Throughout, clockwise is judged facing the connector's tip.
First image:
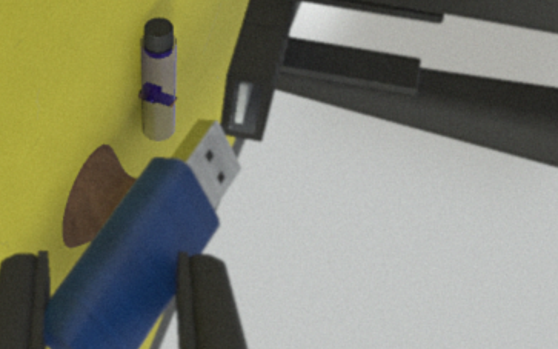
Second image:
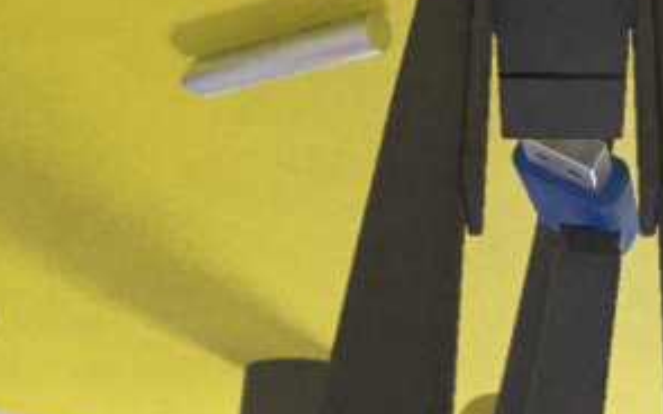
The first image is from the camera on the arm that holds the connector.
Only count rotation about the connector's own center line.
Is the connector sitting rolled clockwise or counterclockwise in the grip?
Clockwise
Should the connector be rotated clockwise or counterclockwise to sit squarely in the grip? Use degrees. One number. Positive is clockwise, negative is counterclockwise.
-33
